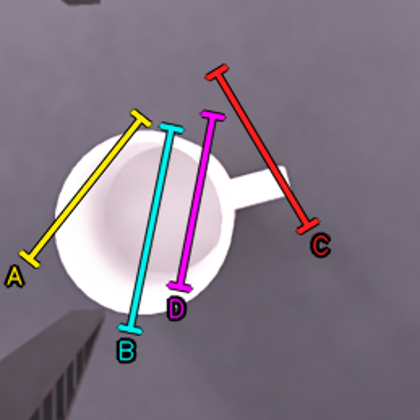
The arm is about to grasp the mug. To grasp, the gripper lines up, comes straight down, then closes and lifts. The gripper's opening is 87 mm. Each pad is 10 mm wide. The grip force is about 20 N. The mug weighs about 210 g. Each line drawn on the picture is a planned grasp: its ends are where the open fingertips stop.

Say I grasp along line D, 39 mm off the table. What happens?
A finger hits the mug on the way in.
